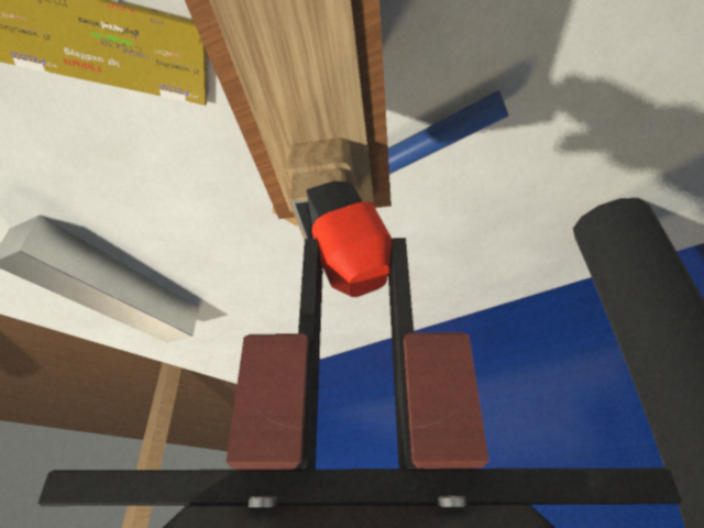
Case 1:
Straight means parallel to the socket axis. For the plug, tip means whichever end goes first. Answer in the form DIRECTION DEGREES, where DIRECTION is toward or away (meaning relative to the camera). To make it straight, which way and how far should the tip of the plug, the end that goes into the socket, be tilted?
away 2.6

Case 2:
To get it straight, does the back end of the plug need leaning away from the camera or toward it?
Toward the camera

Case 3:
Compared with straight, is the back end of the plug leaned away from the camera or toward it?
Away from the camera

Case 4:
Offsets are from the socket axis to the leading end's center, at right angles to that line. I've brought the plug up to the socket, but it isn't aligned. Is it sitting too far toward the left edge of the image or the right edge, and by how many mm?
The right edge, 2.3 mm

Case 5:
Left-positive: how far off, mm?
-2.3 mm

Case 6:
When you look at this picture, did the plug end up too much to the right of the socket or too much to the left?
right

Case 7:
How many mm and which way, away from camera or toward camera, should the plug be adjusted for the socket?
11.3 mm away from the camera.

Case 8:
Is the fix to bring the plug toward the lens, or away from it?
Away from the lens, 11.3 mm.

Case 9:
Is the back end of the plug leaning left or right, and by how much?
Right, 20.3°

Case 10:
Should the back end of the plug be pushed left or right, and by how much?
Left, 20.3°

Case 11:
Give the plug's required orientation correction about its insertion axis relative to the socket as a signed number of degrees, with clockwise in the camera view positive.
-5.5°
